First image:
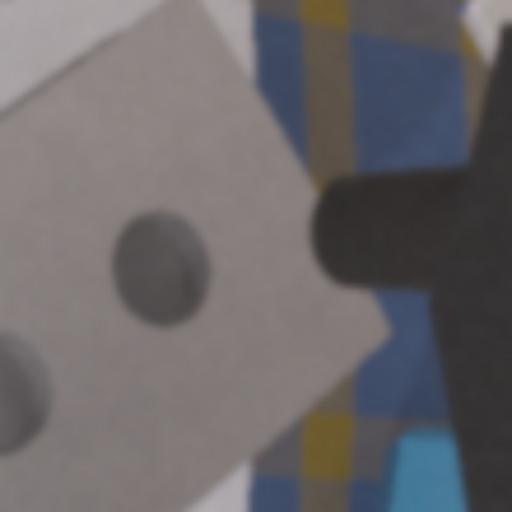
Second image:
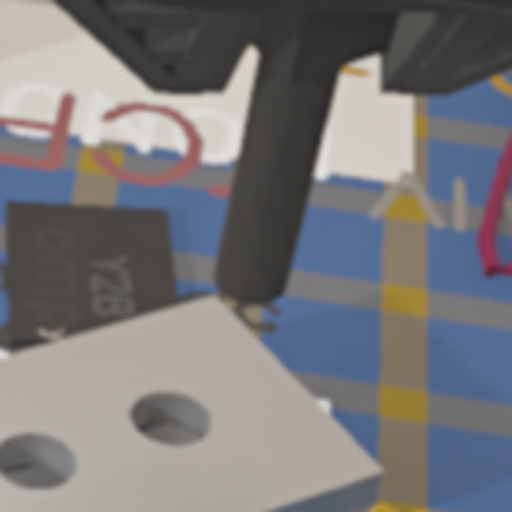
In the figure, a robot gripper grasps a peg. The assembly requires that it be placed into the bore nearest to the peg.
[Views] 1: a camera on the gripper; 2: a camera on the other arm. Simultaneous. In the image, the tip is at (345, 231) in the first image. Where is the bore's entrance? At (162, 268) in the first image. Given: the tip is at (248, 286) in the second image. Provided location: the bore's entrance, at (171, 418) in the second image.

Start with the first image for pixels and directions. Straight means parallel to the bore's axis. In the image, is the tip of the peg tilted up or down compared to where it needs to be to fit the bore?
up
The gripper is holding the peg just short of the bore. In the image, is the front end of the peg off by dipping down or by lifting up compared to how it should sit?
up
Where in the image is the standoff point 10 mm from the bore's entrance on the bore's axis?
(223, 252)
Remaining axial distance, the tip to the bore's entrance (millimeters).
19.2 mm
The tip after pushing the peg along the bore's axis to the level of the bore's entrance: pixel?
(214, 265)
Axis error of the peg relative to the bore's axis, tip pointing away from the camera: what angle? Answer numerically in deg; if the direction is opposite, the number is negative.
3
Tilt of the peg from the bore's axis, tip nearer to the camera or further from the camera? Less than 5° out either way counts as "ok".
ok
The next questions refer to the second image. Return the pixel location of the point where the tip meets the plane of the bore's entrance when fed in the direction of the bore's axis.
(216, 421)
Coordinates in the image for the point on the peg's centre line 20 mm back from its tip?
(282, 139)
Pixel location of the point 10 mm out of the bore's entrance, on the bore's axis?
(185, 350)
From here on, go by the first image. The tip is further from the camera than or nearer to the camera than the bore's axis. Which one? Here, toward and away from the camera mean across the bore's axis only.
further
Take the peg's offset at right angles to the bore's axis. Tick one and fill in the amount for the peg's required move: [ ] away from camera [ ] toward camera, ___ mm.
Toward camera, 5.2 mm
